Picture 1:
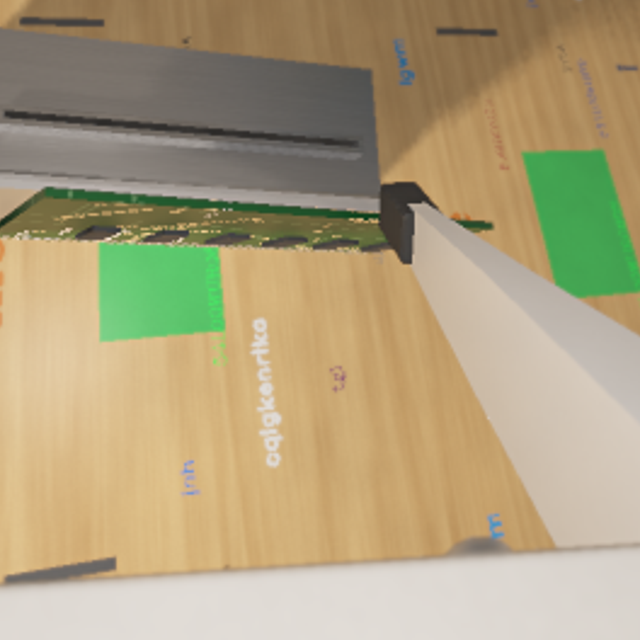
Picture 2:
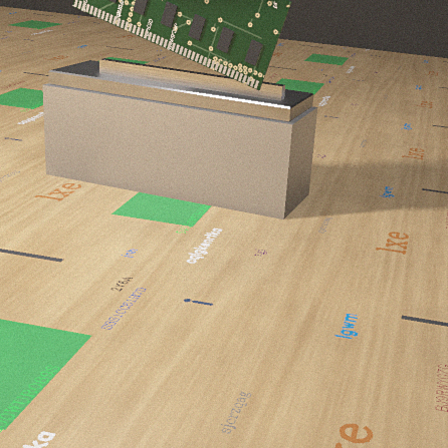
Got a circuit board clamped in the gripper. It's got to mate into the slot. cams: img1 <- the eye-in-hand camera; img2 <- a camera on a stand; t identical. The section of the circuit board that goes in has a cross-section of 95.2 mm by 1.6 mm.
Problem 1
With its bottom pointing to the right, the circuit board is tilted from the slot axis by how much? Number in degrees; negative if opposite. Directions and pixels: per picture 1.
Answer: -16
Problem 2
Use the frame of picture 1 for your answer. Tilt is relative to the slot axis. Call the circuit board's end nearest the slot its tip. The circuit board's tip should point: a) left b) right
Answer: b
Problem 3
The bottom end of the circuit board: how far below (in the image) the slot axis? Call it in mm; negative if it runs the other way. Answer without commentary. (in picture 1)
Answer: +32
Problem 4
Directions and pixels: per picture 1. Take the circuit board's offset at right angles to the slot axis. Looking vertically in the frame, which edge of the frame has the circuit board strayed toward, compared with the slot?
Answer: The bottom edge
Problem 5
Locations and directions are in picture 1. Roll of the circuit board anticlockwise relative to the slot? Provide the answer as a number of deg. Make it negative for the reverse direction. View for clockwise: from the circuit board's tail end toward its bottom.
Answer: +3
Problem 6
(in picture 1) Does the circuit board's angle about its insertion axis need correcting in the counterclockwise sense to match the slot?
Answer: No.
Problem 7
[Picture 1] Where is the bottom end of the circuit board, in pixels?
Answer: [204, 243]
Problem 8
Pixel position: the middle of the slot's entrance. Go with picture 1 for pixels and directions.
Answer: [191, 130]
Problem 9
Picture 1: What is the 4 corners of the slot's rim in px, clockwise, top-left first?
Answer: [12, 110], [352, 140], [352, 147], [11, 118]
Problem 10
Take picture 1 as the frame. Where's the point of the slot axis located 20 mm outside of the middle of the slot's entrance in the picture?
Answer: [206, 104]
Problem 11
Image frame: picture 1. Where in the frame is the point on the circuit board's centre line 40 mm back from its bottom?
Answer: [307, 213]
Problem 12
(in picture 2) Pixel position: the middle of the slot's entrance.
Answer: [190, 71]
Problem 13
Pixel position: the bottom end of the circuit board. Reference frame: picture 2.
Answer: [165, 48]
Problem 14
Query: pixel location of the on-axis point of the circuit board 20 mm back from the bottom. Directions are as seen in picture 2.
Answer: [178, 5]
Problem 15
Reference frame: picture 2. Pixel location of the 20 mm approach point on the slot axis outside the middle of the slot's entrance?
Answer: [191, 30]
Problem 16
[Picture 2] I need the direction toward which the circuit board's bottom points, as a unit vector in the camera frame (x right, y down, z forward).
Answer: [-0.35, 0.82, 0.45]
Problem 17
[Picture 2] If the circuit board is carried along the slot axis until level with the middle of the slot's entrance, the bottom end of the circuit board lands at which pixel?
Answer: [164, 82]
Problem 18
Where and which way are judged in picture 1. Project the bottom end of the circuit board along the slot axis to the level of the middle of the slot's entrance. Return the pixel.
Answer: [191, 253]
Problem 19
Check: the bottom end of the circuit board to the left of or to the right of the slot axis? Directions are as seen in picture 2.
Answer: left
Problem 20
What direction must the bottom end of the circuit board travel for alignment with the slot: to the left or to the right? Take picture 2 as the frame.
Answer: right
